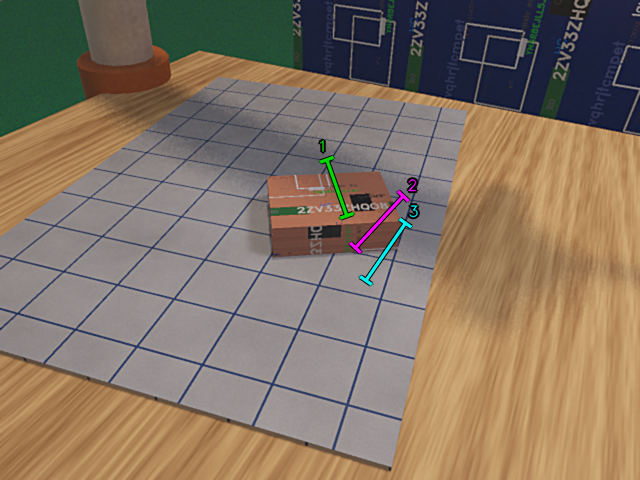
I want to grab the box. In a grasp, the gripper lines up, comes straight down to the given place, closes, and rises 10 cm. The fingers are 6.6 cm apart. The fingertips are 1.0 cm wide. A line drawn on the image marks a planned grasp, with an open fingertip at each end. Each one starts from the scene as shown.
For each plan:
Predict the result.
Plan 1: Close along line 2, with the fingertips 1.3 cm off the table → It slips out as the fingers close.
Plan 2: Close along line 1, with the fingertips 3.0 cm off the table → The fingers miss it, and close on air.
